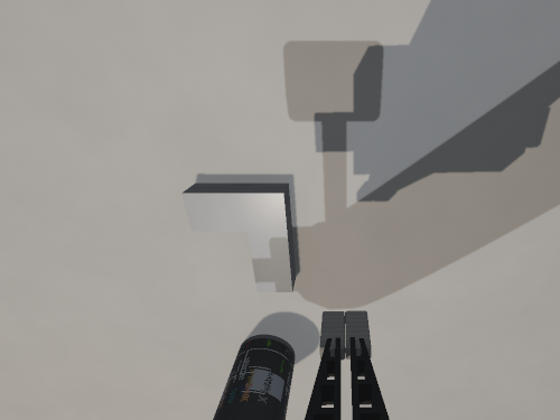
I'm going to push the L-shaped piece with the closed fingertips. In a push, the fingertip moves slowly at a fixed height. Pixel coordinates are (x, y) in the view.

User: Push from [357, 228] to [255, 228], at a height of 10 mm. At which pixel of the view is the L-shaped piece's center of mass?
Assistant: [256, 229]

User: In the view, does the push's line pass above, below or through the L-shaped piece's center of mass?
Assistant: Through it

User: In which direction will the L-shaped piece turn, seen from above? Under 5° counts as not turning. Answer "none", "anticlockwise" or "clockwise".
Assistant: none
